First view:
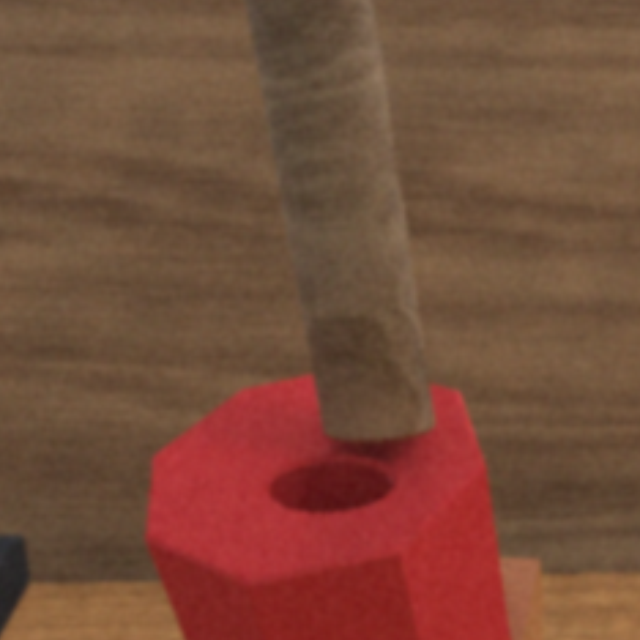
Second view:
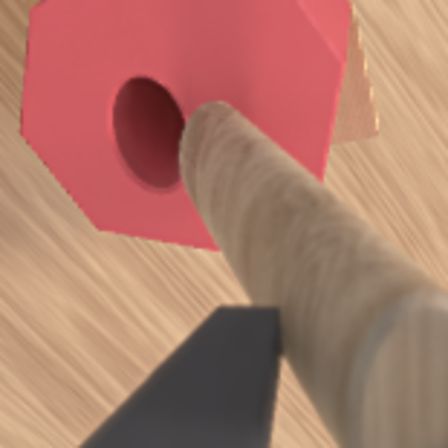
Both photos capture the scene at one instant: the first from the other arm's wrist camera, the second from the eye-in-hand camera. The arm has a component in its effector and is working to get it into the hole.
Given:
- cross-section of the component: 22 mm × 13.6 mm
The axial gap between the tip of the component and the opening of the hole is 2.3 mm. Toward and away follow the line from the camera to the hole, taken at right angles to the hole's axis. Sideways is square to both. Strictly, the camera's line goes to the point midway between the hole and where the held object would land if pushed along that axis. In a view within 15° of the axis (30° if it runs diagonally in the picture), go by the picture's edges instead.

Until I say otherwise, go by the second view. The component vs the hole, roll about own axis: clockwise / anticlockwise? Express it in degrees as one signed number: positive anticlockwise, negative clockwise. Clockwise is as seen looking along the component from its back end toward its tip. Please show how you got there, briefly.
Across its tip, its midline runs from (185, 161) to (246, 156)
Matched to the hole, that would run from (186, 167) to (245, 150)
So it's rolled about 12° clockwise
Answer: -12
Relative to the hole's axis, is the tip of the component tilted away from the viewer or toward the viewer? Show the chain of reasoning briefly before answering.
Tip at (215, 158)
50 mm back along its center line: (271, 227)
If it were straight, that would be at (168, 282)
The difference has a component of 85.4 px toward the viewer
At about 6.43 px/mm, that's 85.4 / 6.43 = 13.3 mm
Its back end leans asin(13.3 / 50) = 15° that way, so its tip points away from the viewer
Answer: away
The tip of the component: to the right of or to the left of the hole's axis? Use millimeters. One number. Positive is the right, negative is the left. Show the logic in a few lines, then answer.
Tip at (215, 158), hole at (150, 134)
Gap along the axis ≈ 2.3 mm
Pushed straight in, it lands at (217, 154)
Its miss has a component of 69.2 px to the right
Scale that way ≈ 5.36 px/mm
Offset = 69.2 / 5.36 = 12.9 mm
Answer: +12.9
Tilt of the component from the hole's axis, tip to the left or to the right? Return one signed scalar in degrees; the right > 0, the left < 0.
-11
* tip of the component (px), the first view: (379, 432)
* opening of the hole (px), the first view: (328, 482)
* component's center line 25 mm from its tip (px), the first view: (356, 293)
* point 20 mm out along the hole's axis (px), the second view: (127, 173)
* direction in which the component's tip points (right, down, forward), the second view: [-0.29, -0.24, 0.93]
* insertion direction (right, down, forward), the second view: [0.00, -0.40, 0.92]
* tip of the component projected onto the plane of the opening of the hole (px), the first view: (381, 443)
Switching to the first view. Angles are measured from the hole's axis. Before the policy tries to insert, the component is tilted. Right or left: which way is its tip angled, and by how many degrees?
Left, 3 degrees
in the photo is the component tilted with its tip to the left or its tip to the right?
left
